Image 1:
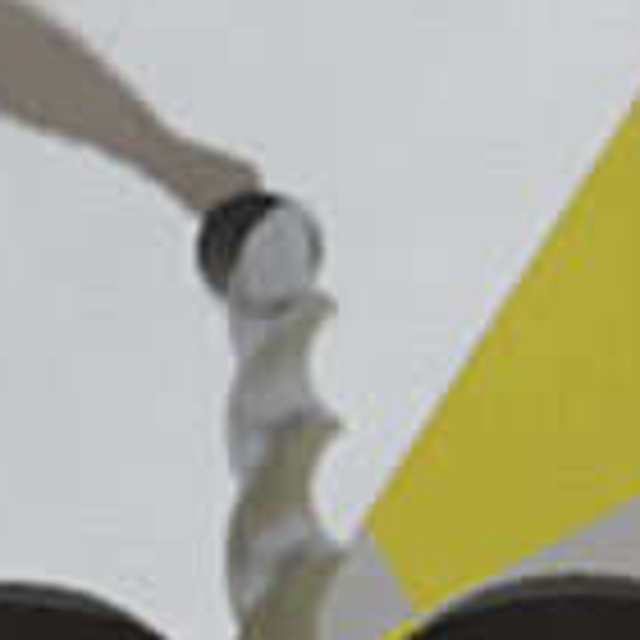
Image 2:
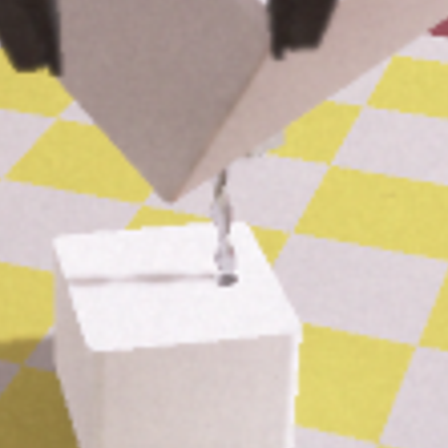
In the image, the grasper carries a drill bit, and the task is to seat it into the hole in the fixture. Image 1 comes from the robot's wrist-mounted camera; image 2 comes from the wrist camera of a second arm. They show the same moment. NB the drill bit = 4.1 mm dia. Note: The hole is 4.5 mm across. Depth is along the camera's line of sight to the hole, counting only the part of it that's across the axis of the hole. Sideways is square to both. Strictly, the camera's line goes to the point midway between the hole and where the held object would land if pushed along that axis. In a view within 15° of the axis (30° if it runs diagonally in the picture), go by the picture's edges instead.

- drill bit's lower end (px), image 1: (282, 253)
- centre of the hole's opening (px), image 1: (255, 251)
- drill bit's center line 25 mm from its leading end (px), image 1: (286, 550)
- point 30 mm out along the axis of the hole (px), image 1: (421, 597)
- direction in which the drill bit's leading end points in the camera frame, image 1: [0.01, -0.45, 0.89]
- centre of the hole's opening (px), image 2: (223, 278)
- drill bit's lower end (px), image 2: (225, 270)
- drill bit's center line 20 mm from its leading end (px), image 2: (218, 181)
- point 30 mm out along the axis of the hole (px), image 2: (231, 131)
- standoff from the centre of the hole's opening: 1.4 mm
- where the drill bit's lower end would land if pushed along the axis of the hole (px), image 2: (225, 276)
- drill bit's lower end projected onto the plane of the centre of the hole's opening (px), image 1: (276, 240)
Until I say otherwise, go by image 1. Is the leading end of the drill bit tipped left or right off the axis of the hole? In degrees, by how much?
right, 9°
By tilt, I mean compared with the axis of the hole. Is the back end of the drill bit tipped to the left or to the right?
left
